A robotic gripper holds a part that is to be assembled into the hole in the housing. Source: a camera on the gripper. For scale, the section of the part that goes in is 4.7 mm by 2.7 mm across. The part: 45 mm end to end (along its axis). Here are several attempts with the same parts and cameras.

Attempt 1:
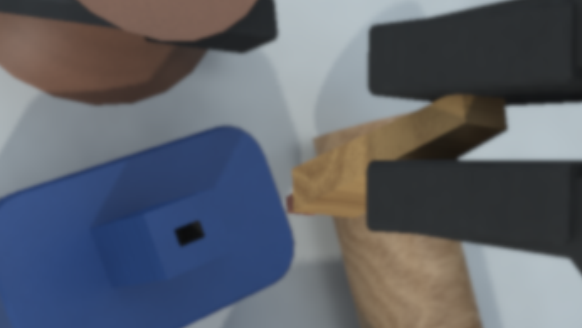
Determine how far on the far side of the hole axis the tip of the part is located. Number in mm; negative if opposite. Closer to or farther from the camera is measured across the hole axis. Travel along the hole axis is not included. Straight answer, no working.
3.8
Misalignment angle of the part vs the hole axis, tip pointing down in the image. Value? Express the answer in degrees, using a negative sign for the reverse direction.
8
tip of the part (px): (299, 206)
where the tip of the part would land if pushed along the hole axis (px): (208, 226)

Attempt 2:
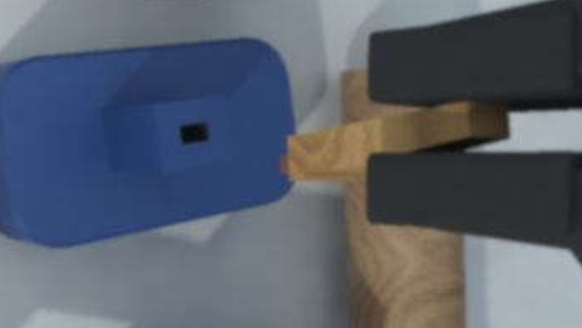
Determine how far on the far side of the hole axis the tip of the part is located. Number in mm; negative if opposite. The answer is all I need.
2.3
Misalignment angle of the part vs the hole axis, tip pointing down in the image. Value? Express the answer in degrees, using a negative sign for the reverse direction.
8
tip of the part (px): (292, 165)
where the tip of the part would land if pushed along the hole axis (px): (206, 162)

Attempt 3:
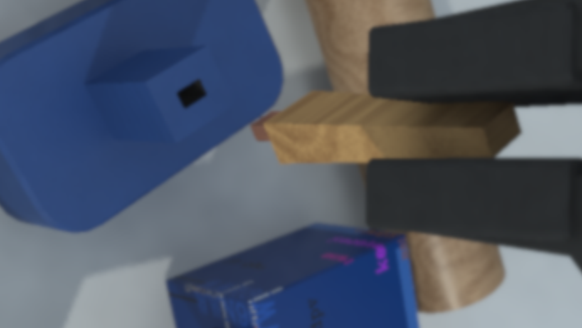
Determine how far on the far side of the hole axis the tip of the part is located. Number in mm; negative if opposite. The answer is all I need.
-4.1
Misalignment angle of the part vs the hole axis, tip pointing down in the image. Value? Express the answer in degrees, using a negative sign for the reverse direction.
0
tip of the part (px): (263, 125)
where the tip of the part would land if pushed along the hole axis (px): (171, 123)

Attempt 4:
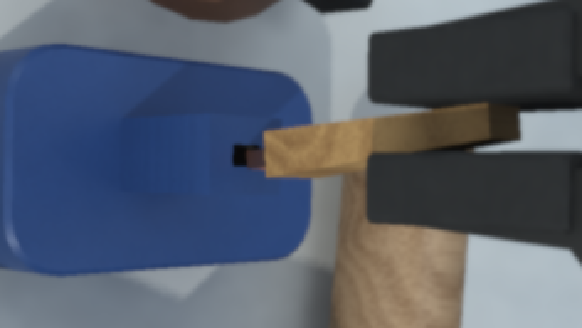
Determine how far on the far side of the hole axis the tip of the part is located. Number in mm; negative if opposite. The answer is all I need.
1.1
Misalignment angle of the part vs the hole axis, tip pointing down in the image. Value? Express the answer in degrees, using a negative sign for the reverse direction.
6
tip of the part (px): (258, 160)
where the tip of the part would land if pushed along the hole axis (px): (252, 160)

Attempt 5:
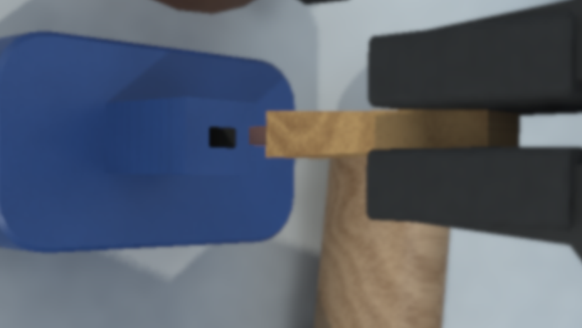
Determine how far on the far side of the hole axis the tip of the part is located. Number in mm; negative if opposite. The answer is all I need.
0.0
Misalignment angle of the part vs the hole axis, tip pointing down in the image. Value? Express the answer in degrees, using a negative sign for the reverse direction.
0
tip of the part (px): (260, 136)
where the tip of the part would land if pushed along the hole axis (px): (222, 137)

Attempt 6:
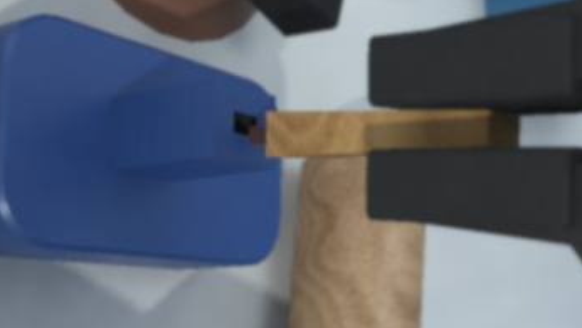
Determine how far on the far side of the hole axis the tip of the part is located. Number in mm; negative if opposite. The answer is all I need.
0.4
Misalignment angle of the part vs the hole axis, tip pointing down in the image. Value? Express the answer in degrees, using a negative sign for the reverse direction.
-4
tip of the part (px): (260, 136)
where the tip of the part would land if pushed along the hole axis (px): (249, 138)

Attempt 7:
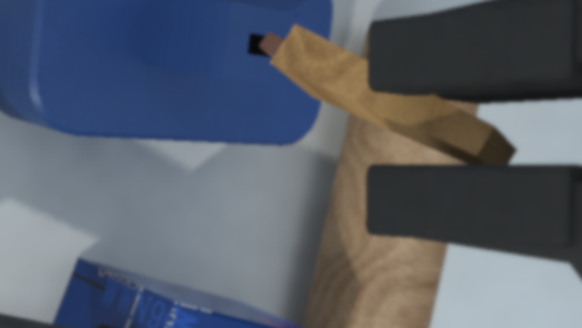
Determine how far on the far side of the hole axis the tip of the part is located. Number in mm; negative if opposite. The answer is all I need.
-4.2
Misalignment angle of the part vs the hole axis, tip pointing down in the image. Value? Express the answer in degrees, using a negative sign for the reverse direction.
-11
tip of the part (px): (272, 46)
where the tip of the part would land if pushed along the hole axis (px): (240, 42)

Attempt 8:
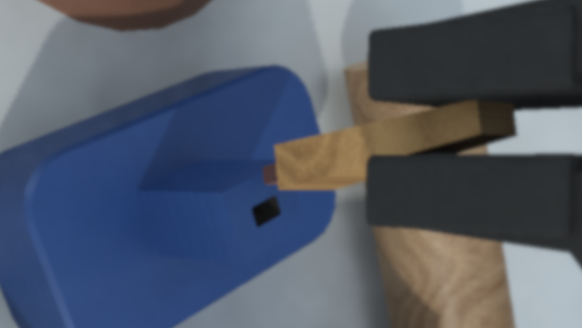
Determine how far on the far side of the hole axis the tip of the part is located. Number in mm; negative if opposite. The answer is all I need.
-0.7
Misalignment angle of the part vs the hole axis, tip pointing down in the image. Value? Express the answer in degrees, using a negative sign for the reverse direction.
9
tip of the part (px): (275, 175)
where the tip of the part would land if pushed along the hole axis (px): (264, 175)
